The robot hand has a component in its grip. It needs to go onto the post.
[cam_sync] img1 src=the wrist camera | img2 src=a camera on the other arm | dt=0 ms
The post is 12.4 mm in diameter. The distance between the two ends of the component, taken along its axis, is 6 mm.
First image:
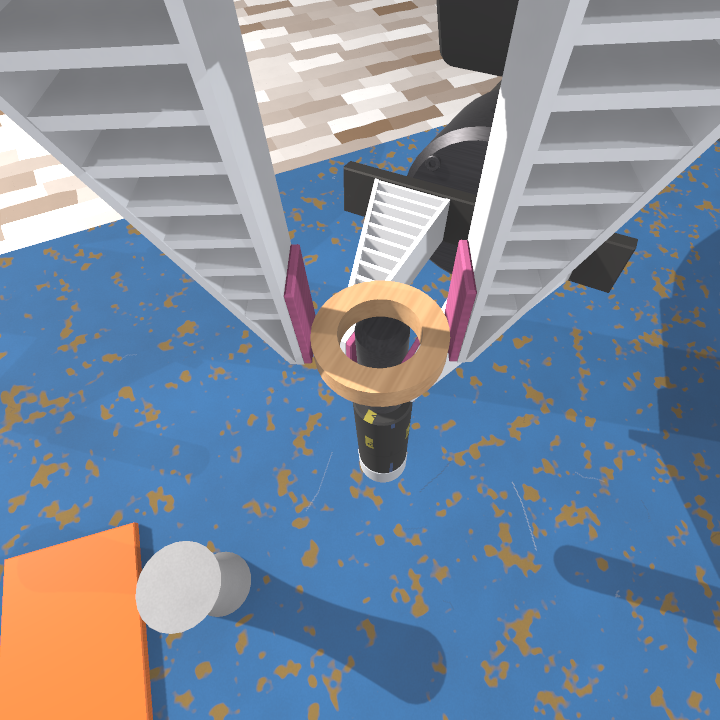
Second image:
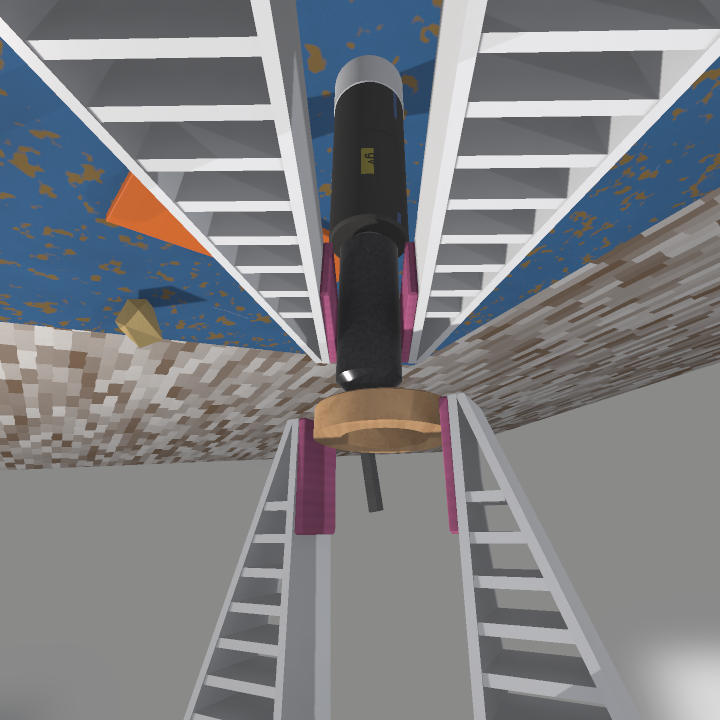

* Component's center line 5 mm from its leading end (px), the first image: (379, 333)
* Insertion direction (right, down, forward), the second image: [0.01, -0.92, 0.40]
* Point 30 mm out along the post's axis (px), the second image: (369, 572)
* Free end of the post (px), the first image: (382, 324)
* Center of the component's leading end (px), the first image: (379, 348)
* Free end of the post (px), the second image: (369, 390)
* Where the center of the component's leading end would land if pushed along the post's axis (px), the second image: (383, 402)
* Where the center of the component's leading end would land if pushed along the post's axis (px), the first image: (379, 352)
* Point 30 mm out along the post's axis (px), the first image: (381, 209)
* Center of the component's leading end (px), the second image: (383, 410)
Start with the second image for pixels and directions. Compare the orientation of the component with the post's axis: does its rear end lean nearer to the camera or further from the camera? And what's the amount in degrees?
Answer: 0°
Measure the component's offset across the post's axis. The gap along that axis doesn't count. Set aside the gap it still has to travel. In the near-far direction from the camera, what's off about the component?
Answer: It's too far from the camera.
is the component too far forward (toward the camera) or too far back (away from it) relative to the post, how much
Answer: too far back, 7 mm
